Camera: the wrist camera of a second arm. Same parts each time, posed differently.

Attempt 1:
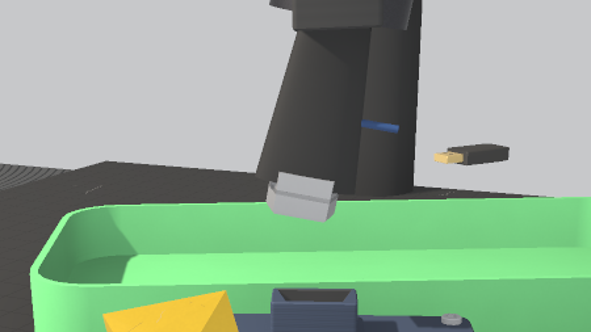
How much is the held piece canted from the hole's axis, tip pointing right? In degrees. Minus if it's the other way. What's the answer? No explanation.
-10
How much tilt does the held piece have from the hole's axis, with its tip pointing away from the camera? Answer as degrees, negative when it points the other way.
1
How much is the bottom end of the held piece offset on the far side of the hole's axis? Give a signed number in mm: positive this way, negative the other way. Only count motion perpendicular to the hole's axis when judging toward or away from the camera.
-1.1
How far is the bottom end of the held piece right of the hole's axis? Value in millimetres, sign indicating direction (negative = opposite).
-4.3
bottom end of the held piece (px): [299, 214]

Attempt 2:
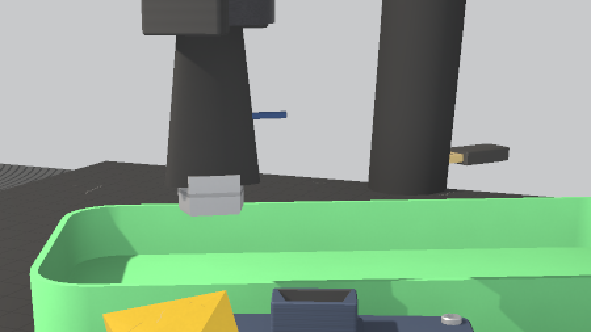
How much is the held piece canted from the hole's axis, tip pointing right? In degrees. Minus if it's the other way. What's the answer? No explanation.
0
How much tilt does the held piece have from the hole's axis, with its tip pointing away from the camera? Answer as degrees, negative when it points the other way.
0
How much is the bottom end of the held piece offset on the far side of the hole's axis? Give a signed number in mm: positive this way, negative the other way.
13.4
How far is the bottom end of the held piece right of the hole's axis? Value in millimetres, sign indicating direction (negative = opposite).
-27.4
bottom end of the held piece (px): [213, 211]

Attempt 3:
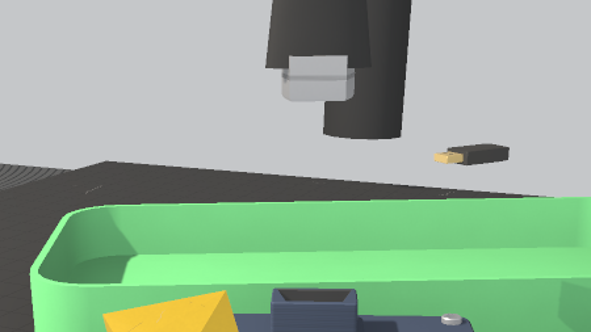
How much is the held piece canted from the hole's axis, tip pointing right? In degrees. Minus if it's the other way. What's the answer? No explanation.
0
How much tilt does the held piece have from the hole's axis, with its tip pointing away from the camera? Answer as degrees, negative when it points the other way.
0
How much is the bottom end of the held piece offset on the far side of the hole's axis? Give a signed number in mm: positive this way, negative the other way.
0.0
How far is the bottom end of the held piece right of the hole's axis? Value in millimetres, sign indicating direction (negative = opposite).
0.0
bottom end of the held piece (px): [317, 99]

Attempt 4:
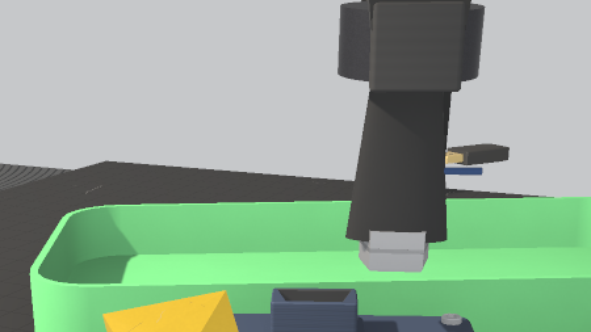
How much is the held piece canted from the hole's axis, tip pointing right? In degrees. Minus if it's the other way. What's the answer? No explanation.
-1
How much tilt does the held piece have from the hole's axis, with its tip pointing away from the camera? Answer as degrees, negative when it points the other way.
3
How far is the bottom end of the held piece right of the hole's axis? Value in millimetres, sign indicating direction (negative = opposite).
20.8
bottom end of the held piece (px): [394, 266]

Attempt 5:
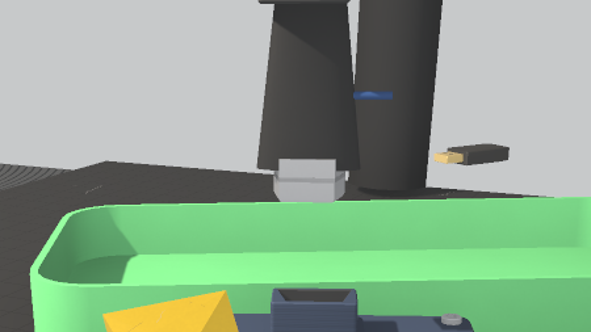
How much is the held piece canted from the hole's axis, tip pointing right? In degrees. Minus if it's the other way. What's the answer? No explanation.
0
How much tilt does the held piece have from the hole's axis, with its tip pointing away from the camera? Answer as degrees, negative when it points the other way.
0
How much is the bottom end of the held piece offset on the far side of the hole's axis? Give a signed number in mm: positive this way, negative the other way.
-4.4
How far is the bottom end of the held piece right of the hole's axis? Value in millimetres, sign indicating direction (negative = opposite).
-2.1
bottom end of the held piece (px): [307, 198]

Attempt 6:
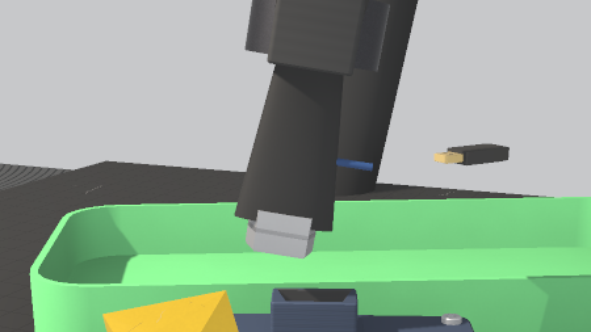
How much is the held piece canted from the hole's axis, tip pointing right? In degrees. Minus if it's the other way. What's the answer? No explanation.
-9
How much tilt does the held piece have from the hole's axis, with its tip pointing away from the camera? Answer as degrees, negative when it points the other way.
-4
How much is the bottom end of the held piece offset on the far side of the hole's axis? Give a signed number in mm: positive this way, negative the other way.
0.5
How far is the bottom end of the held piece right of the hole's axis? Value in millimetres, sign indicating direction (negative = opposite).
-9.7
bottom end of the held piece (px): [278, 251]

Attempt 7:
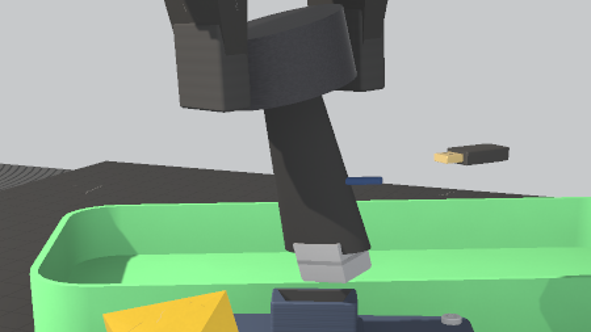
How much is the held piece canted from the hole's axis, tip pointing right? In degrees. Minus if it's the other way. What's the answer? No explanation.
14
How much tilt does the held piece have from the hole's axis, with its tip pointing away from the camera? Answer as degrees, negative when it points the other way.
7
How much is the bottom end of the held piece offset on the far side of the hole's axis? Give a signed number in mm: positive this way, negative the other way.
-5.0
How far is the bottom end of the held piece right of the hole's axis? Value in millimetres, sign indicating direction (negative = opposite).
4.9
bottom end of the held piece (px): [333, 274]

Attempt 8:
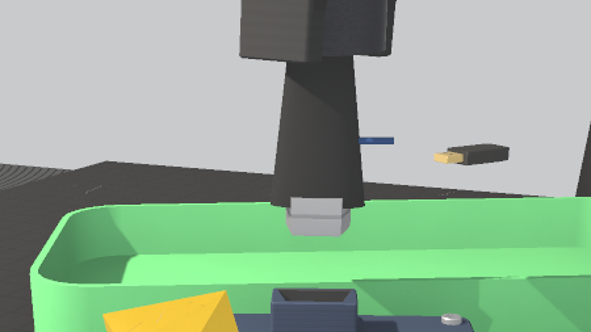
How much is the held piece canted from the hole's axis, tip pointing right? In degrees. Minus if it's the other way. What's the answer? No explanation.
0
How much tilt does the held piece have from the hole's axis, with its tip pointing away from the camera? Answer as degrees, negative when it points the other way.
3
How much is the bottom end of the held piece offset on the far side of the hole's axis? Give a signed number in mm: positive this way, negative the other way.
17.9
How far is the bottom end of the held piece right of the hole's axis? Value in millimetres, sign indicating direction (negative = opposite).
0.4
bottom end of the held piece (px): [316, 231]
